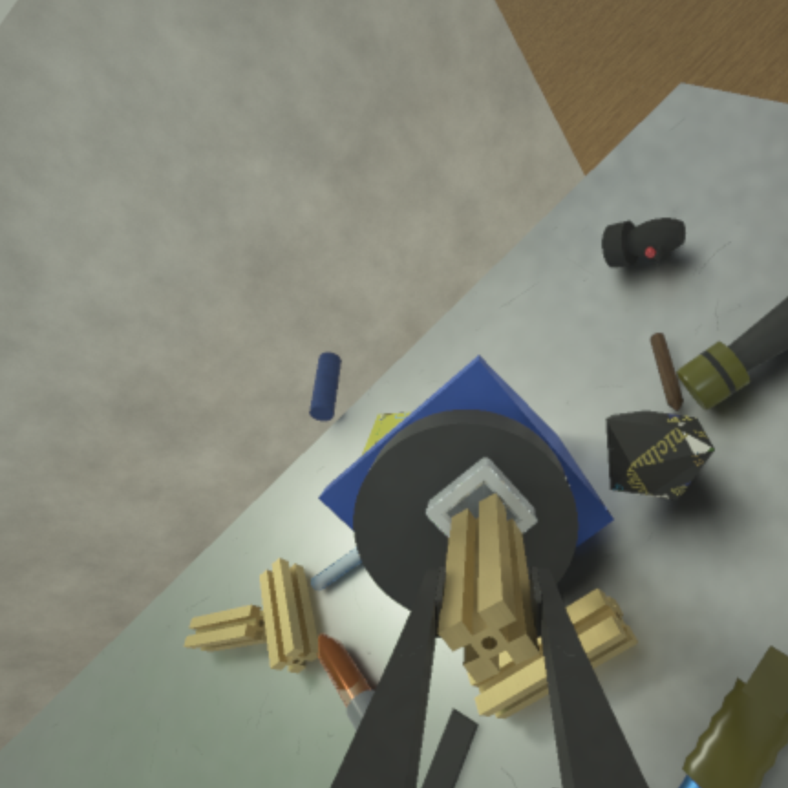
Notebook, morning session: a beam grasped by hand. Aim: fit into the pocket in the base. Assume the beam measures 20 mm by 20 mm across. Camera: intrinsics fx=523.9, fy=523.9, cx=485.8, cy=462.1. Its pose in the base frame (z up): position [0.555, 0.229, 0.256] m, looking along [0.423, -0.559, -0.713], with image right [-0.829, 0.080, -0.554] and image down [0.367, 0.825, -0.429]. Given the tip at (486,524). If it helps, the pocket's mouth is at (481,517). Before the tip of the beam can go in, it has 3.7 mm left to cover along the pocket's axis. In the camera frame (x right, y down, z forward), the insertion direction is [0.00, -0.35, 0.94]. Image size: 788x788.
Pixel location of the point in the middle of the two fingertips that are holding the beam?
(488,583)
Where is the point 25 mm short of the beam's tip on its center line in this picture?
(487,557)
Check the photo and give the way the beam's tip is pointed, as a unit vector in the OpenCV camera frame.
[-0.01, -0.35, 0.94]
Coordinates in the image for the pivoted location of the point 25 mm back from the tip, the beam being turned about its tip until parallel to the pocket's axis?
(487,558)
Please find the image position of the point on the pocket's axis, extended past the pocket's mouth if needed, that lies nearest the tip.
(481,521)
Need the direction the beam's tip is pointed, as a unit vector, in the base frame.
[0.28, -0.81, -0.52]
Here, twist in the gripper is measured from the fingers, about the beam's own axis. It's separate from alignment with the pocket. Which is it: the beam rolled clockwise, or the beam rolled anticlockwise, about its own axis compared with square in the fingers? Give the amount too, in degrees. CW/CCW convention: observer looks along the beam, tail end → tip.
31 degrees anticlockwise
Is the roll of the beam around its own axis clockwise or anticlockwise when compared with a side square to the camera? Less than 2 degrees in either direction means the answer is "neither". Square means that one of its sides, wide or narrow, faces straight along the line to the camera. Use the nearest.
Anticlockwise
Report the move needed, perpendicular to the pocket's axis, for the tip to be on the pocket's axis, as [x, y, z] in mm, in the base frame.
[1.0, -1.0, 2.2]
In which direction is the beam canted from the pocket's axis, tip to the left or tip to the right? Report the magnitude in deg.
0 degrees
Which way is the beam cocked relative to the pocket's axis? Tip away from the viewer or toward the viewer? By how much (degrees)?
0 degrees
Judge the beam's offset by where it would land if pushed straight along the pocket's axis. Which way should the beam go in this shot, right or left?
It should go left.
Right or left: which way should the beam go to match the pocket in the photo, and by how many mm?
Left, 2 mm
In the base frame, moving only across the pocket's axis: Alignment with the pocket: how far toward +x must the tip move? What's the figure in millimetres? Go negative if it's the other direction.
1
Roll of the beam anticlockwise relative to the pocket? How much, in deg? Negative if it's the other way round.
-9
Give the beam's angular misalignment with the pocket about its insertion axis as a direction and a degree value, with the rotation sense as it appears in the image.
clockwise 9 deg
